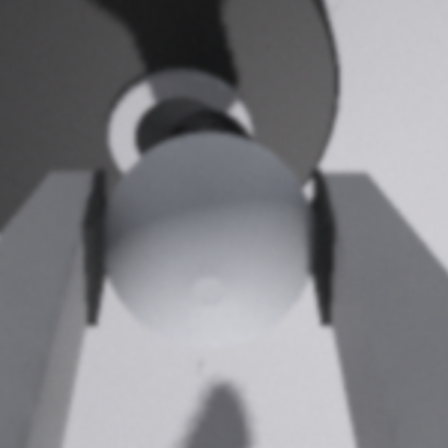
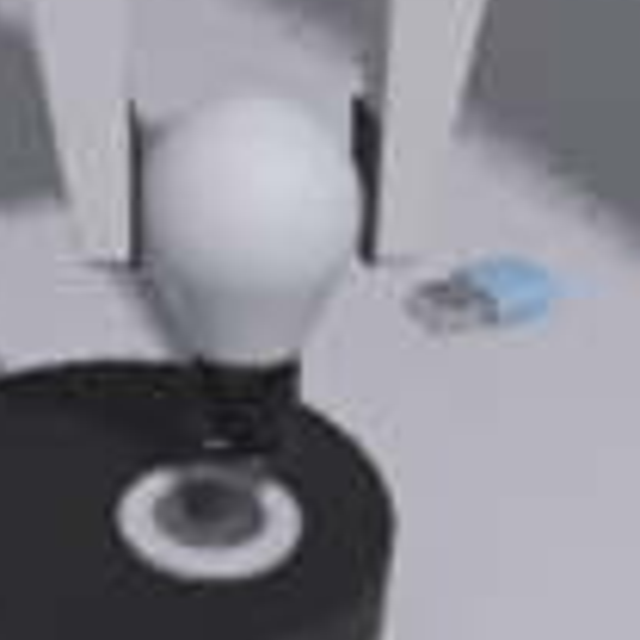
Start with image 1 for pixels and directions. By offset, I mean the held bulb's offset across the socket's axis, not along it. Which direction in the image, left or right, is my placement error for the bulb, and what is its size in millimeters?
Right, 5.3 mm
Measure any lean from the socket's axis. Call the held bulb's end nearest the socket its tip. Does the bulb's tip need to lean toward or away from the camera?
It needs to lean toward the camera.
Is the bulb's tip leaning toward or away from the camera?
It's leaning away from the camera.
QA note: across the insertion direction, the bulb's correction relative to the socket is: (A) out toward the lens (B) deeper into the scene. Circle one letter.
B
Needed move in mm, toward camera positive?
-3.2 mm
